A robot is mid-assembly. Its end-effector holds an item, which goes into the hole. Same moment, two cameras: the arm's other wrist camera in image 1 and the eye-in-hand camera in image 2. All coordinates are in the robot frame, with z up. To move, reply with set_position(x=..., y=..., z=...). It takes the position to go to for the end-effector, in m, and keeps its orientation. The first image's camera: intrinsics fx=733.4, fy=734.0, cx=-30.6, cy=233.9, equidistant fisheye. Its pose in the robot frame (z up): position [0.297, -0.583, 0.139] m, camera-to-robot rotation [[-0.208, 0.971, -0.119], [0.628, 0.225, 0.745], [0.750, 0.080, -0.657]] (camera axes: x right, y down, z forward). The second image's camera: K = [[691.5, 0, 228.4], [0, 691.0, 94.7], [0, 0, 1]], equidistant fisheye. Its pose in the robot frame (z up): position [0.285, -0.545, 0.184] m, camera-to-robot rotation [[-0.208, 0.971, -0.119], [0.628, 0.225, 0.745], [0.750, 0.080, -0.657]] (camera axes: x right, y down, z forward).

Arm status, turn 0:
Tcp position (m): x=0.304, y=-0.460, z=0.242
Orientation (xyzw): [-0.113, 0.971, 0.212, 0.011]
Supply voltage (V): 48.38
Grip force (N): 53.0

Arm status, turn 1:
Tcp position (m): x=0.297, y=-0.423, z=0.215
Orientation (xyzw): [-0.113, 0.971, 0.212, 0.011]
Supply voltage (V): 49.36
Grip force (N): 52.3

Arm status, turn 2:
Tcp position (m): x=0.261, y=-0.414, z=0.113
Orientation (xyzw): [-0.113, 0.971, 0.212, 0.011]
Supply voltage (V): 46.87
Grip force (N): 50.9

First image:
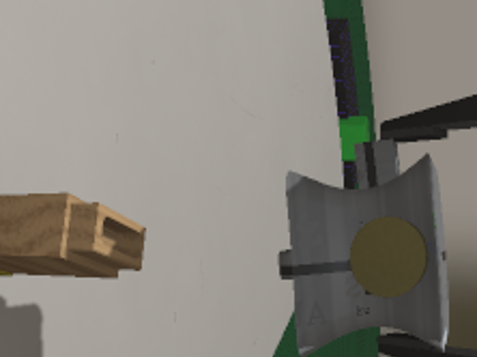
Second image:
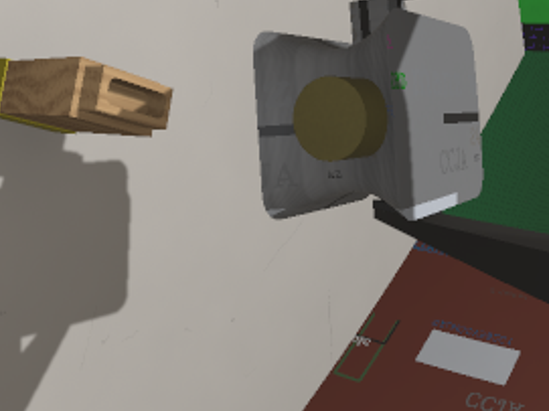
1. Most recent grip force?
50.9 N
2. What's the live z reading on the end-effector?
0.113 m
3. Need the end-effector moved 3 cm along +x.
set_position(x=0.291, y=-0.414, z=0.113)
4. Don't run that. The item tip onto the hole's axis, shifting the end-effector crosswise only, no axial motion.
set_position(x=0.259, y=-0.431, z=0.113)
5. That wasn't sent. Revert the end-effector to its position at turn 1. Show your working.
Now at x=0.261, y=-0.414, z=0.113
Move by x=0.036, y=-0.009, z=0.102
x: 0.261 + 0.036 = 0.297
y: -0.414 - 0.009 = -0.423
z: 0.113 + 0.102 = 0.215
Answer: set_position(x=0.297, y=-0.423, z=0.215)
